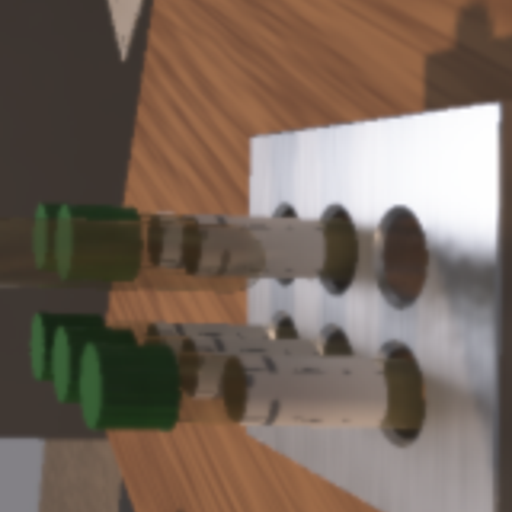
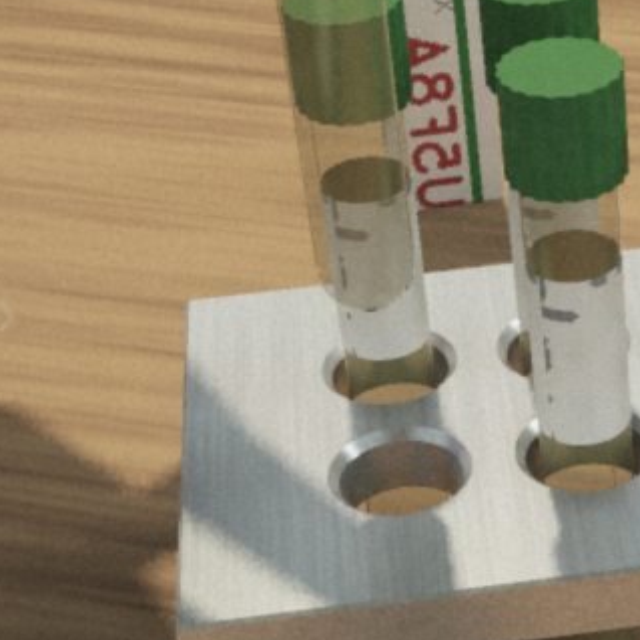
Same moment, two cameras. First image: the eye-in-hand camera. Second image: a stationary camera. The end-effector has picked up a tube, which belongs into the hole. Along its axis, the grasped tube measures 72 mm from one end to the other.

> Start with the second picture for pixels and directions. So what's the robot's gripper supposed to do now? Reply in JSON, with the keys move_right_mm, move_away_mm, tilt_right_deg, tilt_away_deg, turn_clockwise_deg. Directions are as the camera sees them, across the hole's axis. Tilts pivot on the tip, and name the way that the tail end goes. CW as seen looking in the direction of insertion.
{"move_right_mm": 0.6, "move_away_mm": -0.8, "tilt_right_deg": 0, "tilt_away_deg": 0, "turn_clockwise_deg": 0}
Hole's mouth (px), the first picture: (399, 256)
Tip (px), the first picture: (262, 259)
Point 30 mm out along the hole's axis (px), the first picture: (170, 250)
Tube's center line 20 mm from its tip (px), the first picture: (108, 254)
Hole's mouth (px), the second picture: (400, 470)
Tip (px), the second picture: (371, 303)
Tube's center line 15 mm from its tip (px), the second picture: (351, 156)
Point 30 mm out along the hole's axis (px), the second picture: (363, 193)
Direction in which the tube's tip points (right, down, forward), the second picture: [0.04, 0.81, 0.58]
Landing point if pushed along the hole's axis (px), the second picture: (392, 465)
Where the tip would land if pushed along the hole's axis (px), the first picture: (401, 263)
